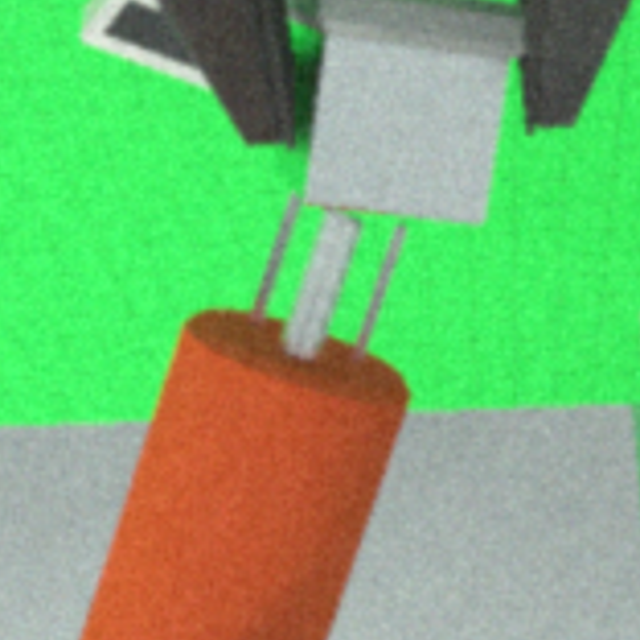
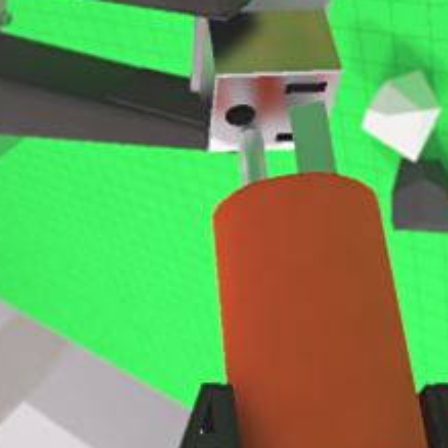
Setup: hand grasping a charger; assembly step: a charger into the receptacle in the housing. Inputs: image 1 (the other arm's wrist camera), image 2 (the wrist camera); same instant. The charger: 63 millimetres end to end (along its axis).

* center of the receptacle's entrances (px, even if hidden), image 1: (372, 197)
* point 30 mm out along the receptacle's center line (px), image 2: (299, 245)
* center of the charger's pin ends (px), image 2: (281, 129)
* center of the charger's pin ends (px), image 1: (349, 208)
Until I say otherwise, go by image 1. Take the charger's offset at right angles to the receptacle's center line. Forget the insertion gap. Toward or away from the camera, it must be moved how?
Toward the camera
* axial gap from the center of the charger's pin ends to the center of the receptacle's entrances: 2 mm
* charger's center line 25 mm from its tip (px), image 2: (298, 251)
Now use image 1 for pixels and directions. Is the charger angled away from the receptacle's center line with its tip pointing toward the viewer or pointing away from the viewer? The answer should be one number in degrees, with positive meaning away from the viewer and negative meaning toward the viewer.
3
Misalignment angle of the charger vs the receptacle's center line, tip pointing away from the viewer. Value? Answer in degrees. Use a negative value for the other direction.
3
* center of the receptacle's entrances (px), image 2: (272, 114)
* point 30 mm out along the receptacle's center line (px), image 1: (335, 452)
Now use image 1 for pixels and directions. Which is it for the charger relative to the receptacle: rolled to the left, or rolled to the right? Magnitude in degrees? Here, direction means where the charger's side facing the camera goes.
left, 16 degrees
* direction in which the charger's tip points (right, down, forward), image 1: [0.32, -0.94, -0.08]
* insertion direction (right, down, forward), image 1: [0.15, -0.98, -0.14]
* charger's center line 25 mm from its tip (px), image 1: (280, 413)
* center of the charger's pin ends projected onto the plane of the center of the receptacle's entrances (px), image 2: (280, 122)
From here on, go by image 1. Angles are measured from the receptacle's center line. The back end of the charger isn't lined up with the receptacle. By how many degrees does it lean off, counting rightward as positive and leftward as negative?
-10°
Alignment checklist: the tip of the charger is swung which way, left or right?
right
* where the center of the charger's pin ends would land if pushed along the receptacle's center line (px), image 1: (351, 193)
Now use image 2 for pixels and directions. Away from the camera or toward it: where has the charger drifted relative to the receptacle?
Away from it
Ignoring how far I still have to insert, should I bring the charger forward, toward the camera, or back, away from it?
I should bring it forward.
